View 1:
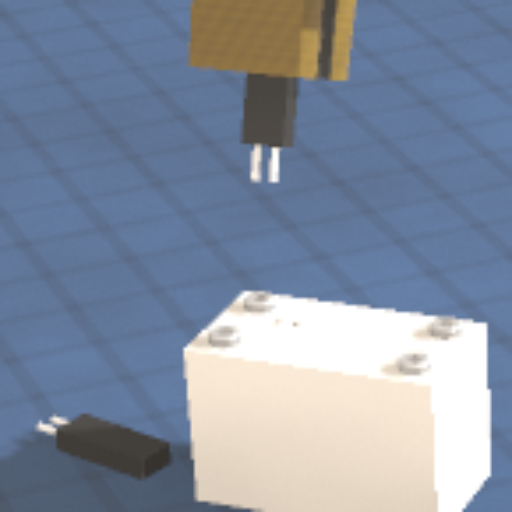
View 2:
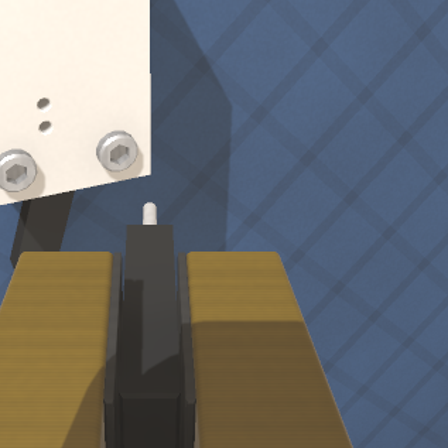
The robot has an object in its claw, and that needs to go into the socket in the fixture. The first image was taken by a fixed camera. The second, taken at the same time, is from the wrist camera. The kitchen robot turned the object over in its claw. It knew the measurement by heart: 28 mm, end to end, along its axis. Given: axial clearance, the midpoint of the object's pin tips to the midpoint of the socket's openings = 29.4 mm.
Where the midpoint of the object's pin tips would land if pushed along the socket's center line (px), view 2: (72, 113)
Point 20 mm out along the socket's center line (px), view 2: (89, 185)

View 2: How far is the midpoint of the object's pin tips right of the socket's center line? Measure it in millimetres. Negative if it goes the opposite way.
+3.9
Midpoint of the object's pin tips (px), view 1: (263, 180)
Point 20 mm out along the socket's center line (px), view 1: (277, 221)
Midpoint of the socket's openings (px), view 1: (284, 322)
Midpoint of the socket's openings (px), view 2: (45, 116)
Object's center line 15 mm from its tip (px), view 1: (271, 95)
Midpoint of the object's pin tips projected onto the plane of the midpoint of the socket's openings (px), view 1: (274, 331)
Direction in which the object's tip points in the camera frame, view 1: [-0.10, 0.99, 0.14]
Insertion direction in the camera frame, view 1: [0.03, 0.88, 0.48]
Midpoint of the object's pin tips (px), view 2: (149, 221)

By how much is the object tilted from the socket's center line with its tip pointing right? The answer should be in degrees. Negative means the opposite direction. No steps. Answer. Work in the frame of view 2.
+21.6

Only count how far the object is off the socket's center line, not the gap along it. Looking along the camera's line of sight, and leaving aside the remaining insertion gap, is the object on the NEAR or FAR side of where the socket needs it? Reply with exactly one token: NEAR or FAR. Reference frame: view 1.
NEAR

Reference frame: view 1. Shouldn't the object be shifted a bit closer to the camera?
No
